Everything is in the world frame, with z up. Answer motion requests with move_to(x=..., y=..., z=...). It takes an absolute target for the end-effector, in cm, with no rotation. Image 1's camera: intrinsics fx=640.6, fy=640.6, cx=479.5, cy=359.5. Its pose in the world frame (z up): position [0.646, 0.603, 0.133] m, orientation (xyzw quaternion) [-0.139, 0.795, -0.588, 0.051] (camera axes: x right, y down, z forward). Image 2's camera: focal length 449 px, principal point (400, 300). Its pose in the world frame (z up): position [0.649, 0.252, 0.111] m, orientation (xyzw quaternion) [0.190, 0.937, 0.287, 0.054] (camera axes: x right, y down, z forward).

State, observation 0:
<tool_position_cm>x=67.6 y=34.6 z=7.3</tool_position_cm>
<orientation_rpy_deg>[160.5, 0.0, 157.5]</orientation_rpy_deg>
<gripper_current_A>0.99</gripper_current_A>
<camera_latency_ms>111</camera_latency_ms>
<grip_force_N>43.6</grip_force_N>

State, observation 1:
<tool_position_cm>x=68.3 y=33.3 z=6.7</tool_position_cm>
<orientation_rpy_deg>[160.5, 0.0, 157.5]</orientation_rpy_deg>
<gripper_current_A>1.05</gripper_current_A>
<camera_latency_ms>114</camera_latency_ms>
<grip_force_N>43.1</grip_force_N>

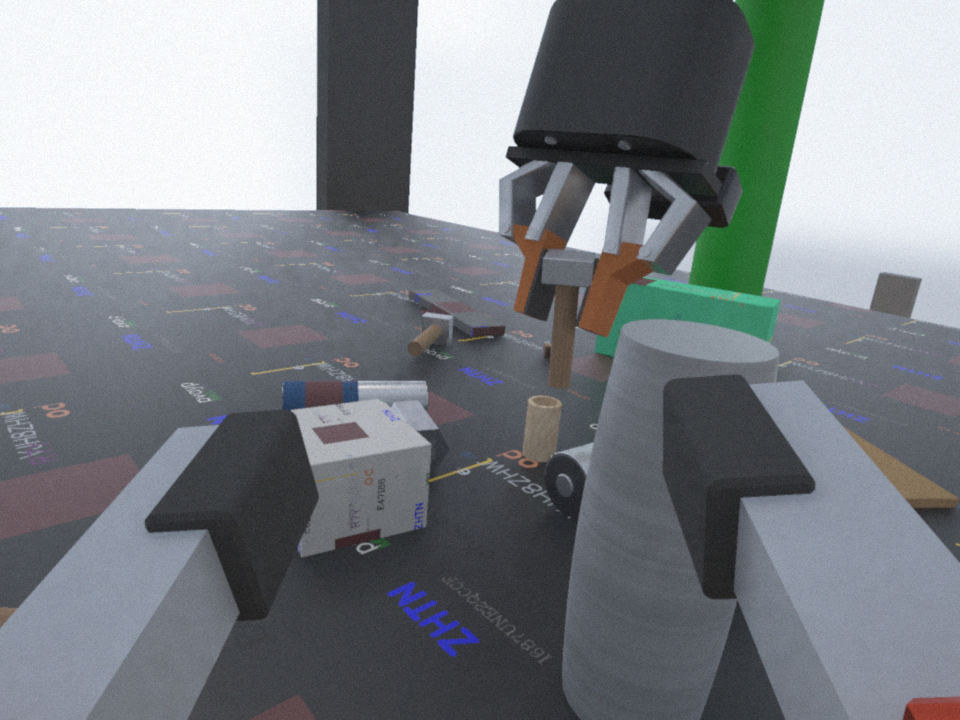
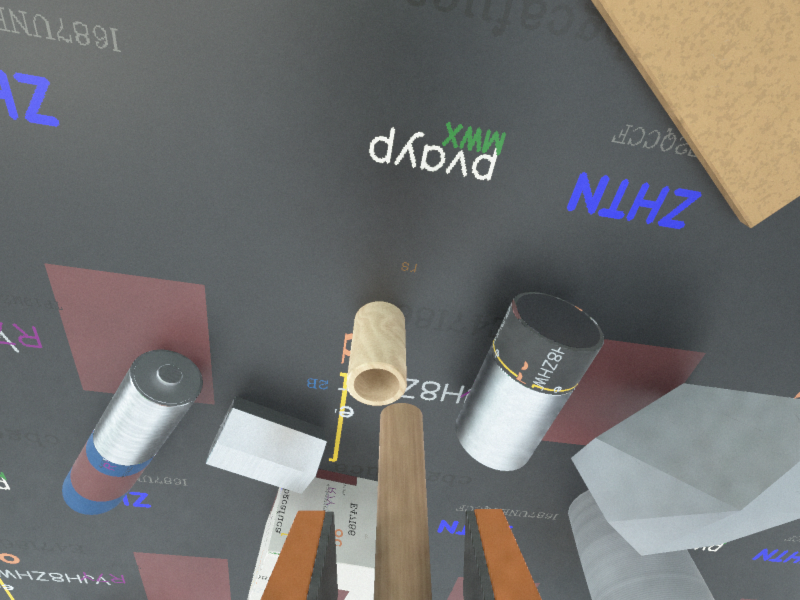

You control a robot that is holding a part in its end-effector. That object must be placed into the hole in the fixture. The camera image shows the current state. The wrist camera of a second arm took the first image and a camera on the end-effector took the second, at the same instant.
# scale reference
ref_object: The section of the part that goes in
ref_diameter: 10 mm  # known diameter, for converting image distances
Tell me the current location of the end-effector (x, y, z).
x=68.3 y=33.3 z=6.7
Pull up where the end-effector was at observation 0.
x=67.6 y=34.6 z=7.3
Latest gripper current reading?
1.05 A
